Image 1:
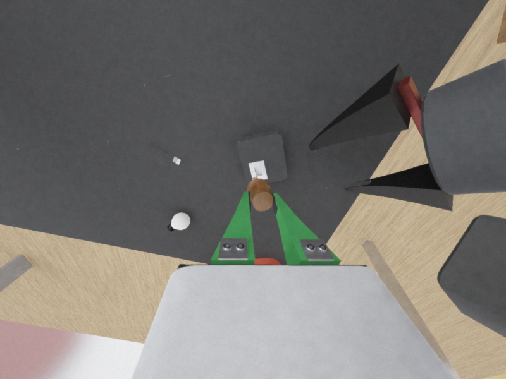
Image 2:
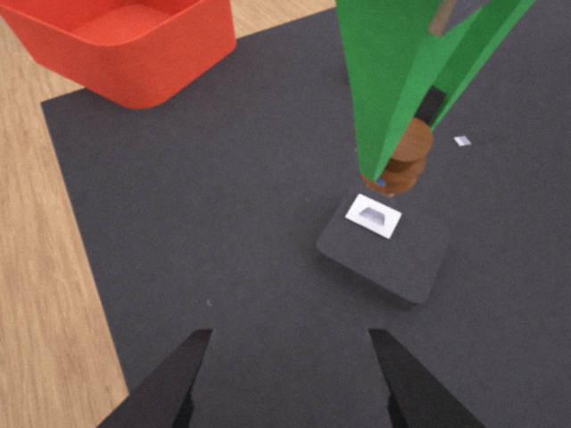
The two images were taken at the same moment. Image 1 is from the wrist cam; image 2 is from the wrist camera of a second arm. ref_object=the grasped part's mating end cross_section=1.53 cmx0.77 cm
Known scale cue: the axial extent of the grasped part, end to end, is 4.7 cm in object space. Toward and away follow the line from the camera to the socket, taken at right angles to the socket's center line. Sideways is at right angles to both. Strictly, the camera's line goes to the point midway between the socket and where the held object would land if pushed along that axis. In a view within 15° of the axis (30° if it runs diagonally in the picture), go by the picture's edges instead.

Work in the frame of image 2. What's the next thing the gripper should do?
Swing the grasped part's back end 14° away from the viewer, pivoting on its tip. Shift the grasped part 2.3 mm to the right and 3.2 mm toward the viewer. Then slide it straight in.
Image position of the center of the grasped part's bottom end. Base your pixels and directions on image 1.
[255, 181]
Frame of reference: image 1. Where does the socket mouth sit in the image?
[258, 171]
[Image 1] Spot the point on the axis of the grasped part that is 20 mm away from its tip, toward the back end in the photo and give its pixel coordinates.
[258, 189]
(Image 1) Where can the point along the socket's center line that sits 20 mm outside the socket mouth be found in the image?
[257, 178]
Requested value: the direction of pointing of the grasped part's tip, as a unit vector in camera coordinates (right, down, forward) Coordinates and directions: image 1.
[-0.16, -0.48, 0.86]
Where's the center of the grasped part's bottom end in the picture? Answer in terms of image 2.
[381, 187]
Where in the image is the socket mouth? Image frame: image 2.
[373, 215]
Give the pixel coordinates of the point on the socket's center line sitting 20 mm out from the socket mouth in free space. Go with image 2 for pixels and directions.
[382, 196]
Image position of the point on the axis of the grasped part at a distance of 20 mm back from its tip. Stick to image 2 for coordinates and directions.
[388, 169]
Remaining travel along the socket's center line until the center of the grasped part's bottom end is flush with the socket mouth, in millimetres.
22.9 mm
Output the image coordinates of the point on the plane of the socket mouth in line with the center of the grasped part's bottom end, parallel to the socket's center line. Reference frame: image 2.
[371, 209]
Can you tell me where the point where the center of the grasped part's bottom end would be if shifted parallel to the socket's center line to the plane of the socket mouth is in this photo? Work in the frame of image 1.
[256, 173]
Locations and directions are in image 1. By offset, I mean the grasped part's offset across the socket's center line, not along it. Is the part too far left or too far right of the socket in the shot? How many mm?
Left, 2.0 mm
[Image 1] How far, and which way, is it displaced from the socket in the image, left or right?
2.0 mm left
